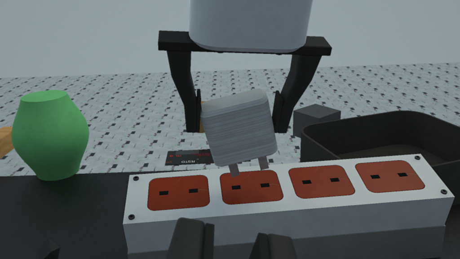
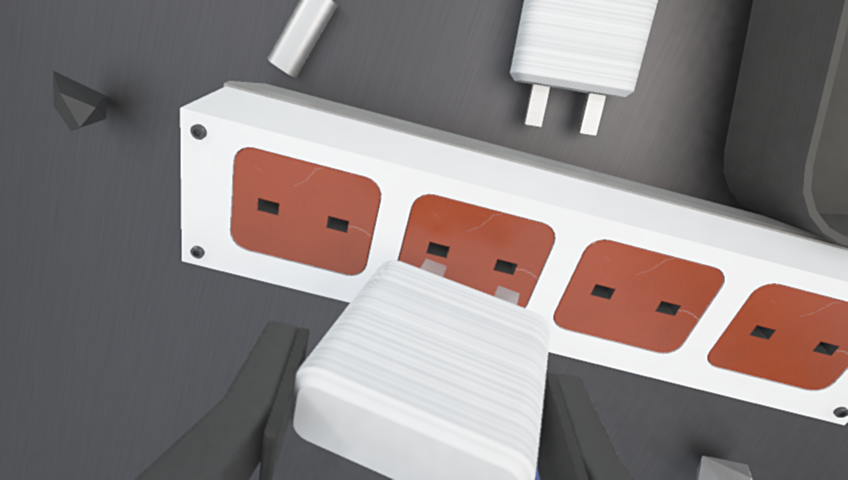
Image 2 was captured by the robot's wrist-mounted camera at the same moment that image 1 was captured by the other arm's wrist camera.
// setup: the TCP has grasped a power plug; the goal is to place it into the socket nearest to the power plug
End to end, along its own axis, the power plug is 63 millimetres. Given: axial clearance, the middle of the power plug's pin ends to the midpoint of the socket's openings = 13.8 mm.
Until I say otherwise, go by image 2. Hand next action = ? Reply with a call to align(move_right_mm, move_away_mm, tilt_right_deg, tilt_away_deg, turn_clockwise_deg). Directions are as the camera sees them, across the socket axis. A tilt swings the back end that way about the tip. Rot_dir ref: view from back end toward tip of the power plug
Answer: align(0.4, 0.9, 12, 3, 0)
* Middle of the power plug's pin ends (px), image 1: [250, 171]
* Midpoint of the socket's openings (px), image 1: [250, 186]
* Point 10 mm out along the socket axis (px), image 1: [250, 176]
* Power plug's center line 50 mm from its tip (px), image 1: [236, 116]
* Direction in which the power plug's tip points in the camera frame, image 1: [0.22, 0.80, 0.56]
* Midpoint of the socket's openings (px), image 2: [471, 258]
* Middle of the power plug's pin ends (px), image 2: [470, 280]
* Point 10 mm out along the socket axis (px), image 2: [471, 275]
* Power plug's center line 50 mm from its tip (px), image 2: [420, 403]
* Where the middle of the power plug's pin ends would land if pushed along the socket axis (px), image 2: [470, 256]
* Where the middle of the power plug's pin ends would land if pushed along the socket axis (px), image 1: [249, 185]
